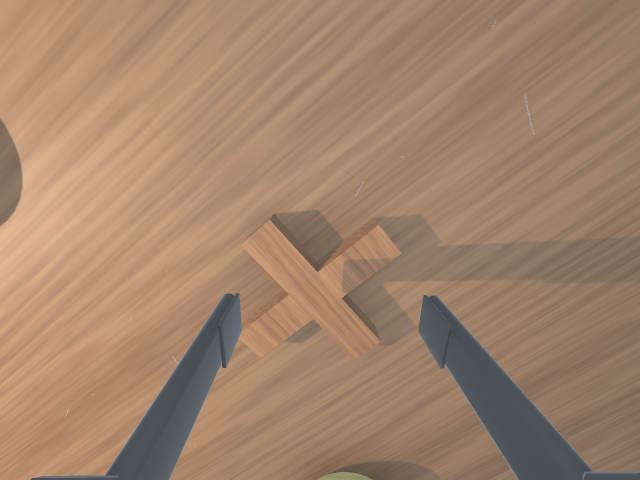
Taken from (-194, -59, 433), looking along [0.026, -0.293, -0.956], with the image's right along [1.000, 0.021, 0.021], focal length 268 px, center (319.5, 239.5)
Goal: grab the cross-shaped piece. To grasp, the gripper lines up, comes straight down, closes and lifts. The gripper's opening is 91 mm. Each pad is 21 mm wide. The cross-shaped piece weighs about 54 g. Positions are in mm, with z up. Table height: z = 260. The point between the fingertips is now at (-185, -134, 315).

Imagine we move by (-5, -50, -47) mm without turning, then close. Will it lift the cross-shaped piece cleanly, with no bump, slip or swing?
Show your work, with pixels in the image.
Open fingertips: (254, 336) and (379, 337)
Their height above the table: 7 mm
Way in: a finger hits the cross-shaped piece at (251, 349).
Answer: No.

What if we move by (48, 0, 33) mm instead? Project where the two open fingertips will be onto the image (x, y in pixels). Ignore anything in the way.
(343, 359) and (571, 360)

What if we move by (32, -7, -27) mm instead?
(306, 297) and (453, 299)

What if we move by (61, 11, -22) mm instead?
(356, 275) and (511, 276)

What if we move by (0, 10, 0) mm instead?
(239, 294) and (423, 296)

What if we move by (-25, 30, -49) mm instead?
(217, 227) and (359, 229)

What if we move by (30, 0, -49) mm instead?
(304, 272) and (437, 274)
